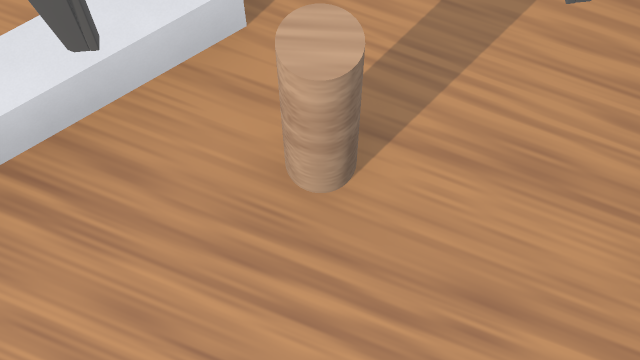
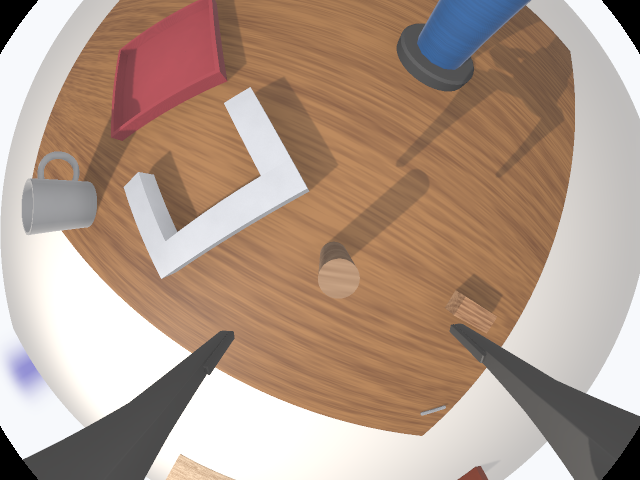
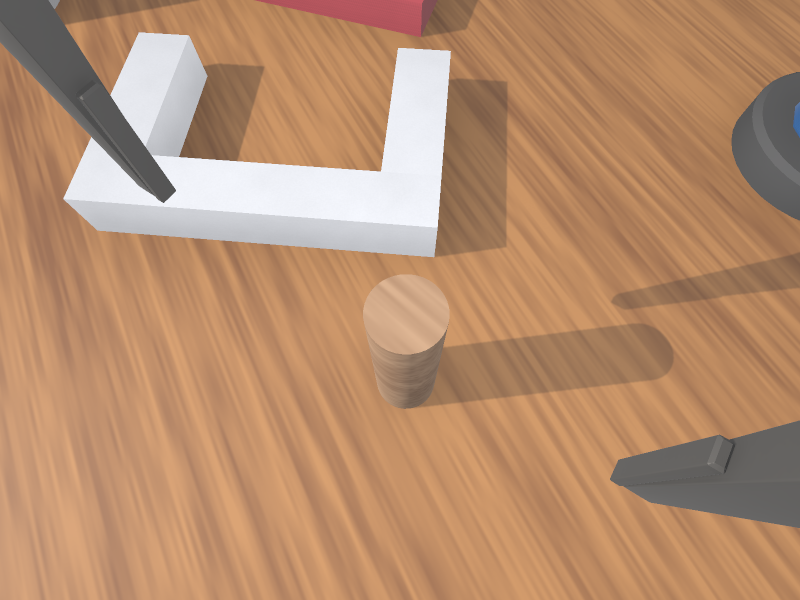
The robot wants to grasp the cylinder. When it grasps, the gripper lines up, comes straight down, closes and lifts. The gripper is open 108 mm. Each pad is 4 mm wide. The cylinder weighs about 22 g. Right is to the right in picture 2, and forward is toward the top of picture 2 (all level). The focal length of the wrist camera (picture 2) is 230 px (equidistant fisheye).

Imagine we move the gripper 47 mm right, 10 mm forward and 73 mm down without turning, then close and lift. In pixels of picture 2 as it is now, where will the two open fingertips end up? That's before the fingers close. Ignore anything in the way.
(328, 276) and (455, 271)

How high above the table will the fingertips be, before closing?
40 mm

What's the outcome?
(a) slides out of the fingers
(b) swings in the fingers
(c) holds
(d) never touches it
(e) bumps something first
e
